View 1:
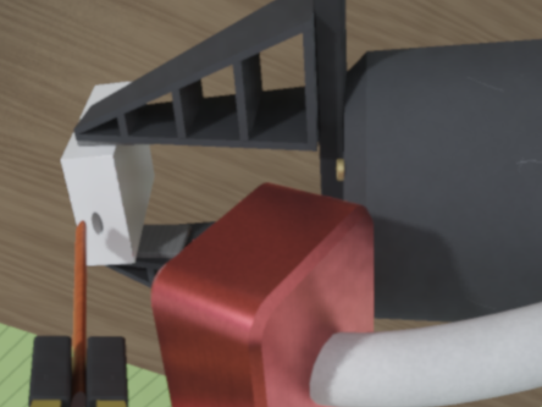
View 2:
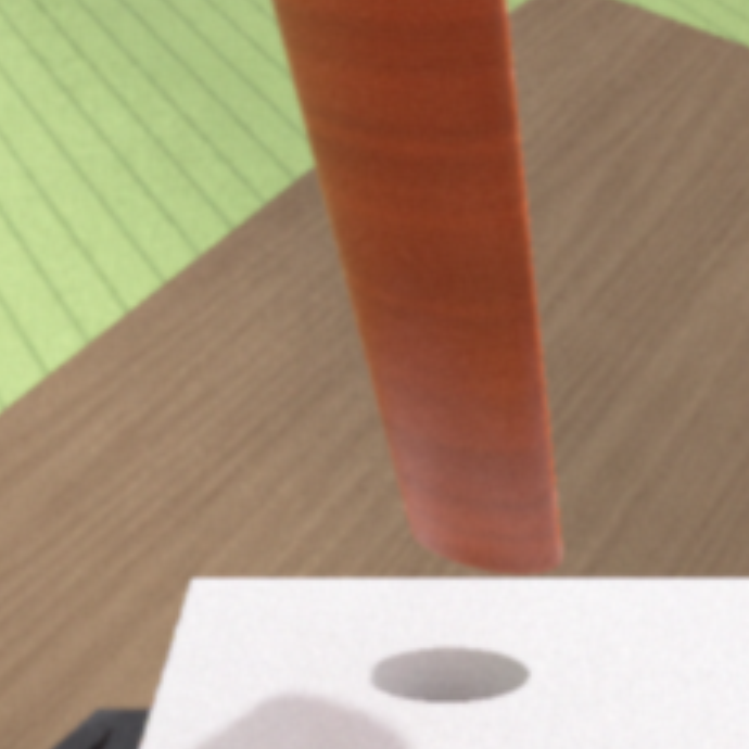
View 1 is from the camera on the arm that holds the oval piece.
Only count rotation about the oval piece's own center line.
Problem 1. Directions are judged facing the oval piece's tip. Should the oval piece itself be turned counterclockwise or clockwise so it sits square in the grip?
Clockwise
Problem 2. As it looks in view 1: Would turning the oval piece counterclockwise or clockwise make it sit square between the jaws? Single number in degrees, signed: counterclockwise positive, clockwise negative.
6
